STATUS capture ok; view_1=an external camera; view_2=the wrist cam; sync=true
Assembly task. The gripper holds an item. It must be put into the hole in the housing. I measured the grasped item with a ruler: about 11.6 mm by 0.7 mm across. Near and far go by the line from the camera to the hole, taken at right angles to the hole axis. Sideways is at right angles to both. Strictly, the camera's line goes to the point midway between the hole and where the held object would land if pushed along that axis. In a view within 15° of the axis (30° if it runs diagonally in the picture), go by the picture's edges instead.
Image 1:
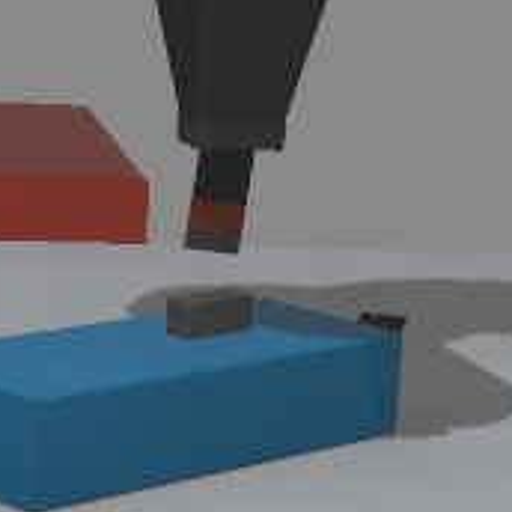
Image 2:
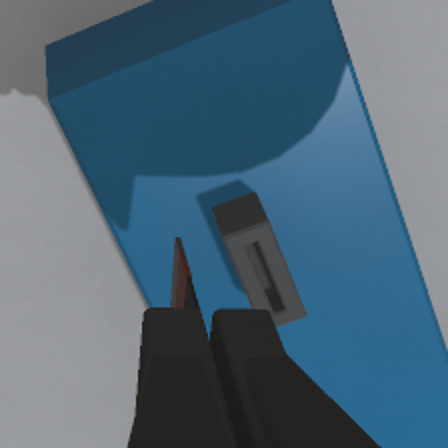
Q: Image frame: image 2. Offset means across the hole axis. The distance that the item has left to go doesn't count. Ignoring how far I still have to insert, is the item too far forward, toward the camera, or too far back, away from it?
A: It's too far forward.
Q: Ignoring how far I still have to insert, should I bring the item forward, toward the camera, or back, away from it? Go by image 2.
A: I should bring it back.
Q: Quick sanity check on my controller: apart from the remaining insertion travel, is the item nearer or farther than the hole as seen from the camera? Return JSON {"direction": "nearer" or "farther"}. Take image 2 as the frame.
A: {"direction": "nearer"}
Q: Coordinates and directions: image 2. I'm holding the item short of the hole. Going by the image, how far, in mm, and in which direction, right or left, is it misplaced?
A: 11.4 mm, left
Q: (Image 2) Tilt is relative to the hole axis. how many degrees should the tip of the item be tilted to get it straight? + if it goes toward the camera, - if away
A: +8°
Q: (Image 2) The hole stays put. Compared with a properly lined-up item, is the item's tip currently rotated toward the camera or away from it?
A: The tip is rotated 8° away from the camera.
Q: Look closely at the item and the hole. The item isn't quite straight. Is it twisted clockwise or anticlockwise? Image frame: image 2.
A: clockwise
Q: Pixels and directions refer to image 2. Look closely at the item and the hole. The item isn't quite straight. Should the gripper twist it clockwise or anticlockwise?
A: anticlockwise
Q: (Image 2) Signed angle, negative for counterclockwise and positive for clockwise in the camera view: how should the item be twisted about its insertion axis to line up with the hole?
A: -25°
